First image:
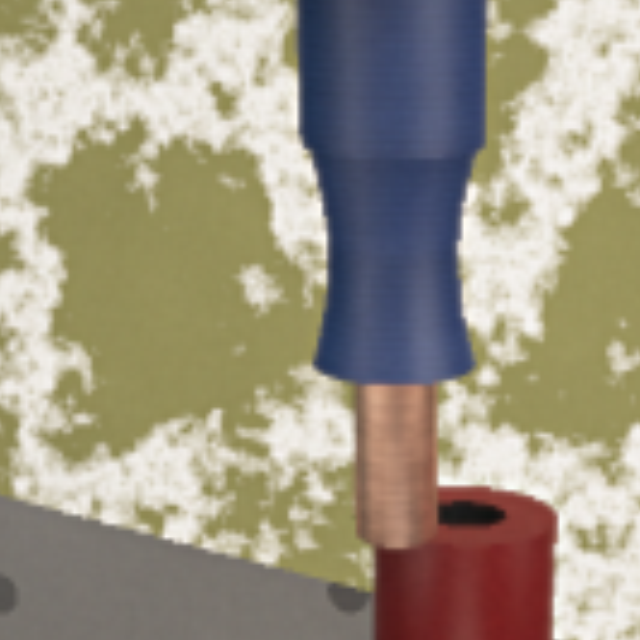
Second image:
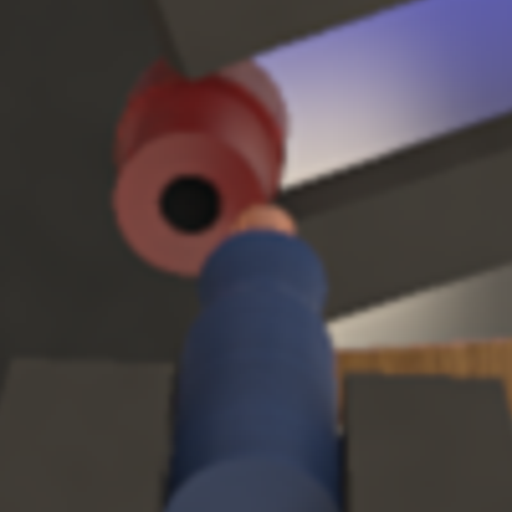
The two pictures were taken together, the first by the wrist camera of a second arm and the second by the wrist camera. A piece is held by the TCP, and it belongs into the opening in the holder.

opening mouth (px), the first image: x=465, y=514
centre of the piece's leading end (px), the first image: x=396, y=533
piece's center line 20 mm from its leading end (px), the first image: x=393, y=248
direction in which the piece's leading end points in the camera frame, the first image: [-0.02, 0.91, 0.41]
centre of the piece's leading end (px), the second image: x=264, y=235
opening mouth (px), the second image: x=190, y=204
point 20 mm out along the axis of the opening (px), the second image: x=172, y=289
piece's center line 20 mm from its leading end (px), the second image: x=260, y=324
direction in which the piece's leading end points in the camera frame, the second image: [-0.01, -0.43, 0.90]
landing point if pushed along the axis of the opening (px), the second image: x=264, y=234
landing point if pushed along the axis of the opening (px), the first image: x=396, y=536
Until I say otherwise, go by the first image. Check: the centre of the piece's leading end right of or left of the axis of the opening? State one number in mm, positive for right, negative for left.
-5.0
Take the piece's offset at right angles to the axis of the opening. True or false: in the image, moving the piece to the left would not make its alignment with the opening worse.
False
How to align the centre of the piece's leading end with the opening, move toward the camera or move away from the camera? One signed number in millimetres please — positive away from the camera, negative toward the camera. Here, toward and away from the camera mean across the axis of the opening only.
5.2
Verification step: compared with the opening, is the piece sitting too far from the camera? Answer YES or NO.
NO
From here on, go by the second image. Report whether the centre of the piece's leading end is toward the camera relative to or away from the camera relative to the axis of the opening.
away
